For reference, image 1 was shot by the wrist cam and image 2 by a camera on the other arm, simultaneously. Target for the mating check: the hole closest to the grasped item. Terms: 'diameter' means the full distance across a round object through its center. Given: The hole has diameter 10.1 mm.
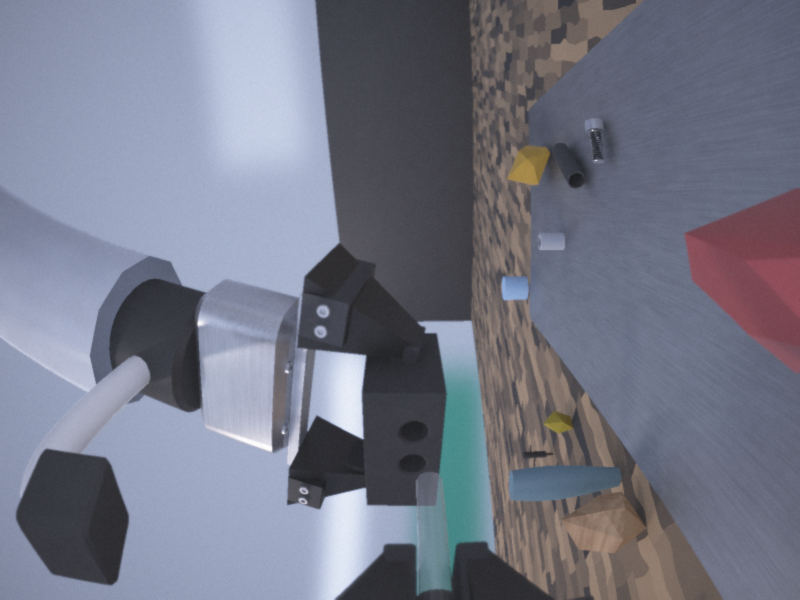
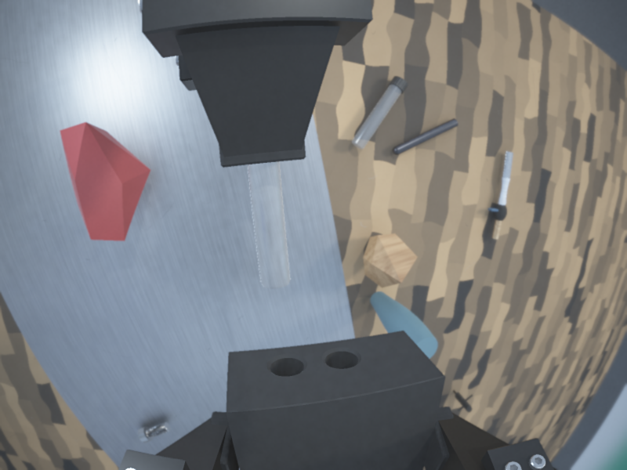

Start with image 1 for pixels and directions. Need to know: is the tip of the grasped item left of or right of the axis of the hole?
right
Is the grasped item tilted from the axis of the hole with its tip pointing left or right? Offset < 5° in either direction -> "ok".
ok
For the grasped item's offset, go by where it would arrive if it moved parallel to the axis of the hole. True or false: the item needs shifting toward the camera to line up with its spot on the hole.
False
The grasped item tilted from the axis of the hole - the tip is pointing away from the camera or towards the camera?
away
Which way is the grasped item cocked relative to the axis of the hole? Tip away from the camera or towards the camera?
away
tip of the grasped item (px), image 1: (429, 479)
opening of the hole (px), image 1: (414, 433)
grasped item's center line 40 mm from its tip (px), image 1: (435, 585)
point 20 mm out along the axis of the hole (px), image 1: (416, 472)
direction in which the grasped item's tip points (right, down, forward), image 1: [0.02, -0.36, 0.93]
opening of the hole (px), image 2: (286, 364)
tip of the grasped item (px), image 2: (275, 283)
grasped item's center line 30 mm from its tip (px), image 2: (264, 174)
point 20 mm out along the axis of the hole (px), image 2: (282, 303)
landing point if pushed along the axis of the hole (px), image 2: (281, 357)
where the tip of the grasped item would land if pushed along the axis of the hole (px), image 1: (425, 430)
